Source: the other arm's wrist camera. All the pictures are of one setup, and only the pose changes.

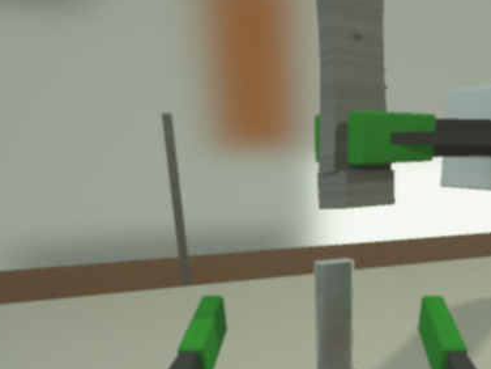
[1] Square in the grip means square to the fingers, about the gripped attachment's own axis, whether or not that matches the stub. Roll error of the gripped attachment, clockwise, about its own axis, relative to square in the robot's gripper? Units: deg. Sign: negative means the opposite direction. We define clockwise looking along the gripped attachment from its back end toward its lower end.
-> 0
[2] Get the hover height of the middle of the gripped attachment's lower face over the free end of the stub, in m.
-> 0.0164

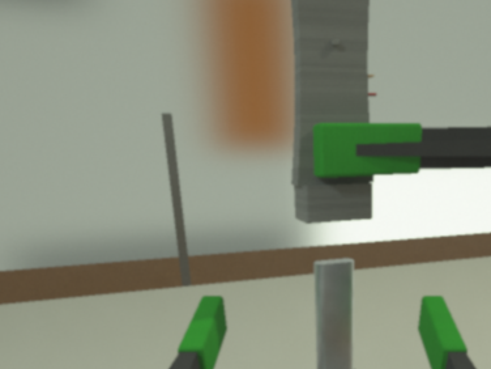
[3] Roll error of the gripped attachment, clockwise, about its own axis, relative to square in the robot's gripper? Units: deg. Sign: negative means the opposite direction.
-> 0
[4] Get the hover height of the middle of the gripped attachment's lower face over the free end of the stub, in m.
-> 0.0132

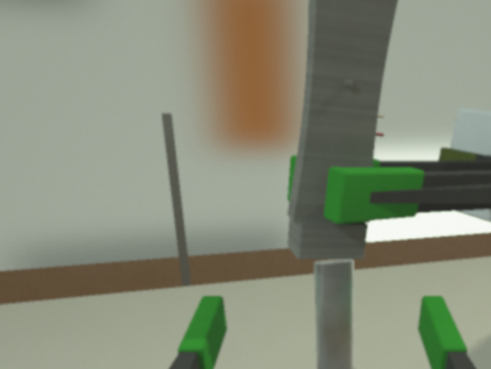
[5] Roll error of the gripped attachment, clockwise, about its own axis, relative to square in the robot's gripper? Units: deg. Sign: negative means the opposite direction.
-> 18
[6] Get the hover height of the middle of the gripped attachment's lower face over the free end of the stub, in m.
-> 0.0035

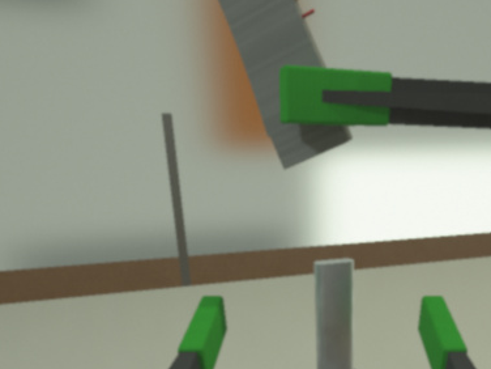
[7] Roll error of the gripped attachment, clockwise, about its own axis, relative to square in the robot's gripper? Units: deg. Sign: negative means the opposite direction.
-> 29
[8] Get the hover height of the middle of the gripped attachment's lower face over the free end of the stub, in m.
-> 0.0320

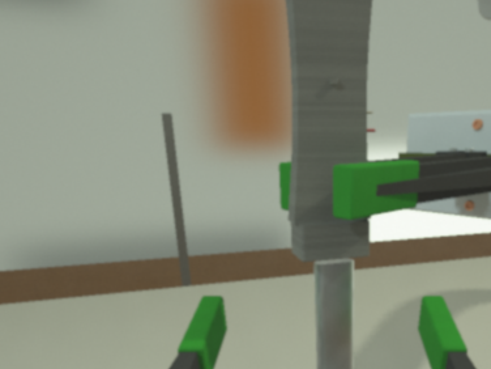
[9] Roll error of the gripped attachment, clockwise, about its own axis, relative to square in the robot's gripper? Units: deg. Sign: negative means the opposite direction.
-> 27
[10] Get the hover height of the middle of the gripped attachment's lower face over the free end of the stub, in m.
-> 0.0031

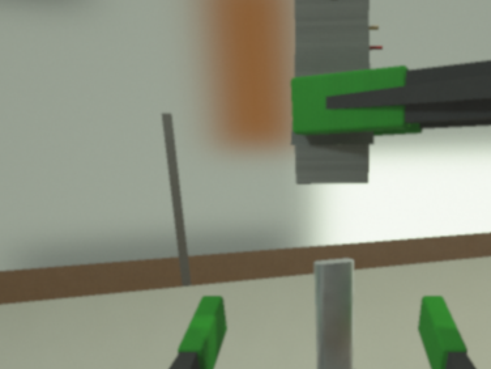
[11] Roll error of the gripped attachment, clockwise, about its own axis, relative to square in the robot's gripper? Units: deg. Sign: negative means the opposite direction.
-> -17
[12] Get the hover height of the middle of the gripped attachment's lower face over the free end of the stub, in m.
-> 0.0240

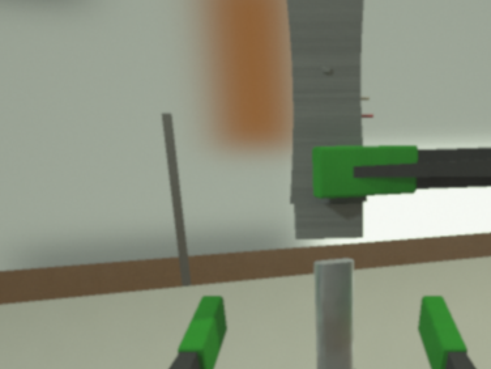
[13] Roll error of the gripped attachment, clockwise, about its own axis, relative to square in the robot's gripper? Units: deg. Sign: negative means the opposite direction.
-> 19
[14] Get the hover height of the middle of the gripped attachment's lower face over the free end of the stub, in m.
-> 0.0074

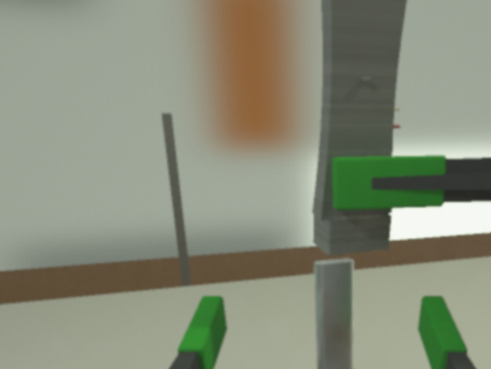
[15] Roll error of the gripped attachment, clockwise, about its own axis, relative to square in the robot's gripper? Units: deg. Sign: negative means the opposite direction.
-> -18
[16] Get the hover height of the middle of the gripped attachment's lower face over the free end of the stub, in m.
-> 0.0044
